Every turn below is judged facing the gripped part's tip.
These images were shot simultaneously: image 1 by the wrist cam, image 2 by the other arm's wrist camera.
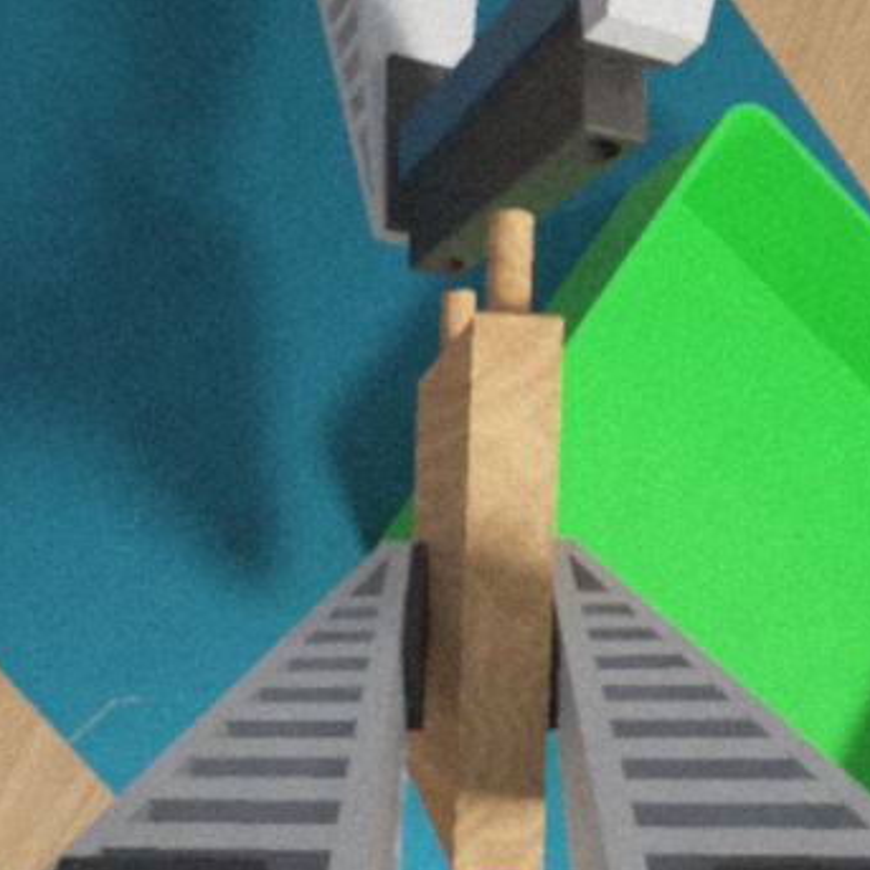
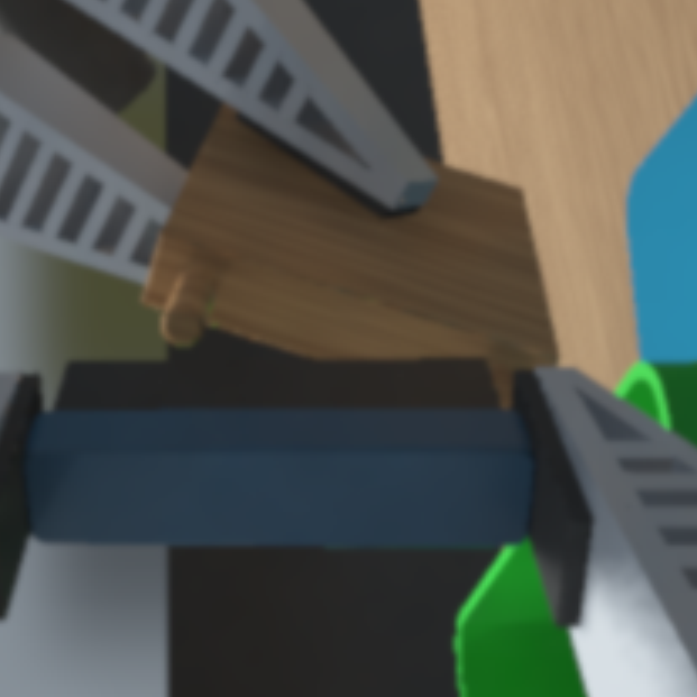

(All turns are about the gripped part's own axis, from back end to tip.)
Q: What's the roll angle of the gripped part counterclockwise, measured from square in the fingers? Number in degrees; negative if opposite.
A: 10
